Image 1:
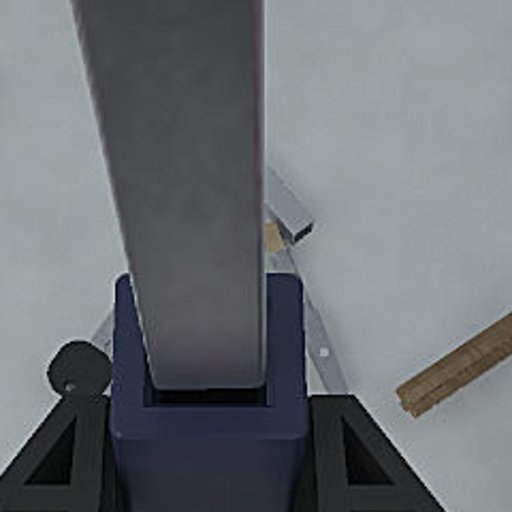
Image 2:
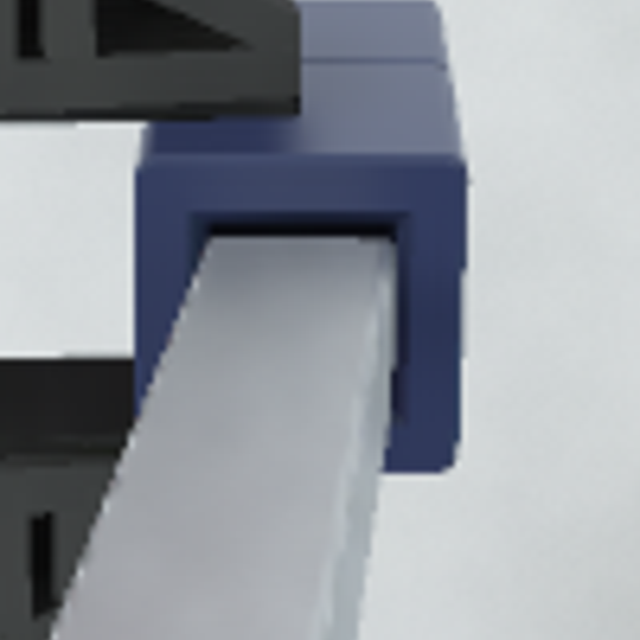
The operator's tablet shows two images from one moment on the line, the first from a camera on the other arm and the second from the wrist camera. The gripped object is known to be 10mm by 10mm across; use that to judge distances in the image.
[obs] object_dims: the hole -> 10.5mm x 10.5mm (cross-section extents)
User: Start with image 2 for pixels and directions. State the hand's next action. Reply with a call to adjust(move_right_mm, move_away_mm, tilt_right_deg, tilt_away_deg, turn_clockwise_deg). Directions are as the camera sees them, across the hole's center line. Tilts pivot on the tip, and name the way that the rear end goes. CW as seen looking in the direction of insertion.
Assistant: adjust(0.0, 0.0, 4, 3, 0)
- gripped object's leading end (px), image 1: (208, 338)
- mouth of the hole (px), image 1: (209, 350)
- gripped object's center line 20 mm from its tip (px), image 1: (195, 205)
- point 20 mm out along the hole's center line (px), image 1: (209, 209)
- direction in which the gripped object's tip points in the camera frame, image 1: [0.05, 0.33, 0.94]
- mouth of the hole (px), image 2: (298, 320)
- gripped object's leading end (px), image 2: (299, 331)
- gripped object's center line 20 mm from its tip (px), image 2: (272, 435)
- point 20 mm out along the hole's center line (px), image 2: (297, 441)
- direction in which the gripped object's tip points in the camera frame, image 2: [0.11, -0.42, 0.90]
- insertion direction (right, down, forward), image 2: [0.05, -0.47, 0.88]
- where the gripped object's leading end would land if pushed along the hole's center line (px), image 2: (299, 319)
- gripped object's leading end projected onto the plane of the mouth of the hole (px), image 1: (208, 350)
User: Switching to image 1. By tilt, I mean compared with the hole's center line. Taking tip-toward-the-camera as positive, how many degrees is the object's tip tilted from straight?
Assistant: -4 degrees
